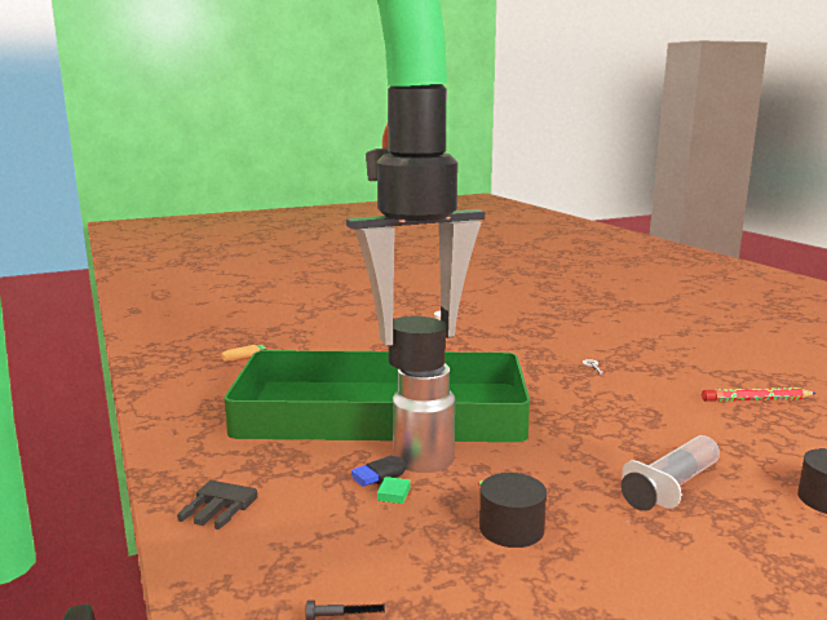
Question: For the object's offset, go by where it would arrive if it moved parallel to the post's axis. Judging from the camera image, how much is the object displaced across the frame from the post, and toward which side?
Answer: 6 mm toward the left
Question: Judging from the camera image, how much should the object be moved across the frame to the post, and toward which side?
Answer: 6 mm toward the right
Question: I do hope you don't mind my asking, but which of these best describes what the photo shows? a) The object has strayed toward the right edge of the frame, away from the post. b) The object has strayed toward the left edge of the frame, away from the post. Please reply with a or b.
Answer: b
